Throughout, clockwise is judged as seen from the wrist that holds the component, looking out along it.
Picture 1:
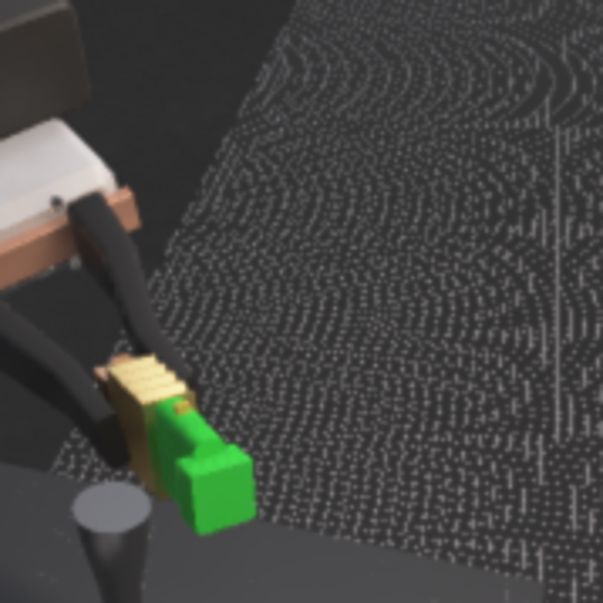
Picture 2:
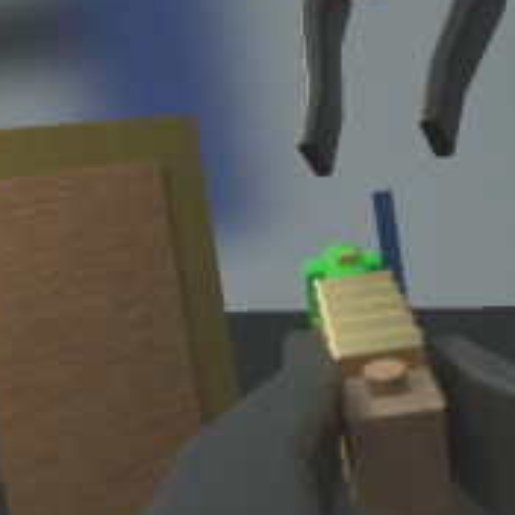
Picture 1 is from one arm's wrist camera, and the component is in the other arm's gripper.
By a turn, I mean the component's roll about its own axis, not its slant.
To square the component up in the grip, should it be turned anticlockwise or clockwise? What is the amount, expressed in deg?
Clockwise, 11°
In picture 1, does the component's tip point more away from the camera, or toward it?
Toward
